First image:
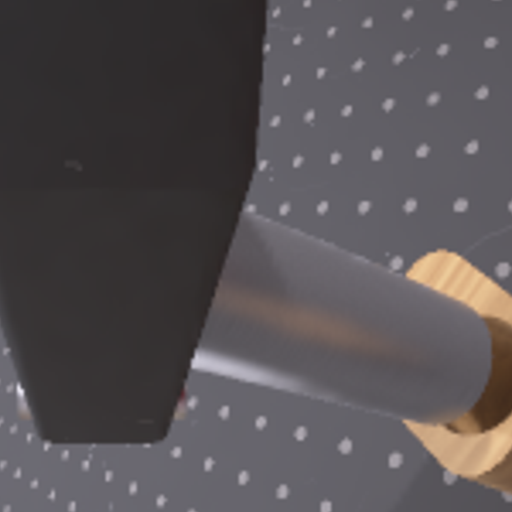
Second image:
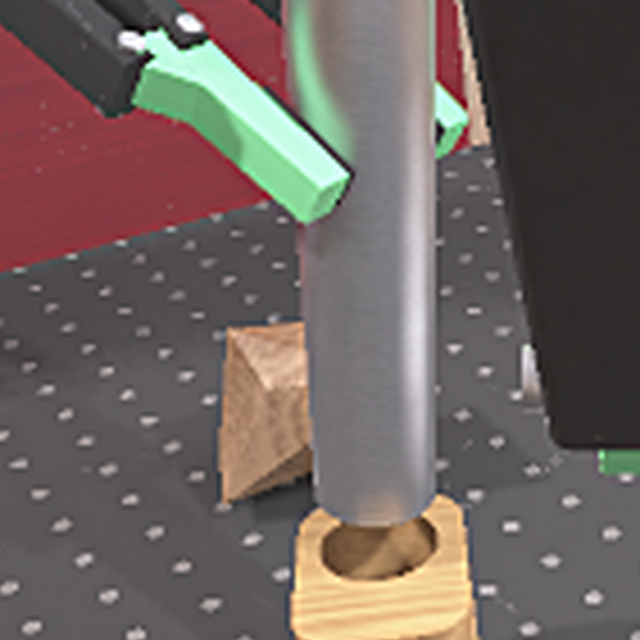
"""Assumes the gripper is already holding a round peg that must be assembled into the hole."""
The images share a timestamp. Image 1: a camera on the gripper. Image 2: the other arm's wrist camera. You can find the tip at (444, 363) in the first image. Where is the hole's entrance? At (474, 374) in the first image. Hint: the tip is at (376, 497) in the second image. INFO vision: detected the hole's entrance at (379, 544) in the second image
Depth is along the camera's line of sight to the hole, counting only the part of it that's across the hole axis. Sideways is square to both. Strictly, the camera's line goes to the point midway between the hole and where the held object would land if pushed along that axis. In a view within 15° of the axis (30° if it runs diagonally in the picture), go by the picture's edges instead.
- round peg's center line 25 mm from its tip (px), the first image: (376, 340)
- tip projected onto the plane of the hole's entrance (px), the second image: (384, 542)
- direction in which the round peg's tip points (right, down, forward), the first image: [0.86, 0.19, 0.47]
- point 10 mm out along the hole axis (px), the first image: (455, 363)
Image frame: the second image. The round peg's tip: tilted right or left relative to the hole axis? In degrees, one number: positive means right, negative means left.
-6.1
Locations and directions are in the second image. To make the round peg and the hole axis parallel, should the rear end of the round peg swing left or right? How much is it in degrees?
6.1° left
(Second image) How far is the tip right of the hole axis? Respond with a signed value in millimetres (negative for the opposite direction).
1.3
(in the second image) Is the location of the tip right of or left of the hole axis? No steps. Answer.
right
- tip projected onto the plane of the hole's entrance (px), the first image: (473, 379)
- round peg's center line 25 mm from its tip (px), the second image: (373, 413)
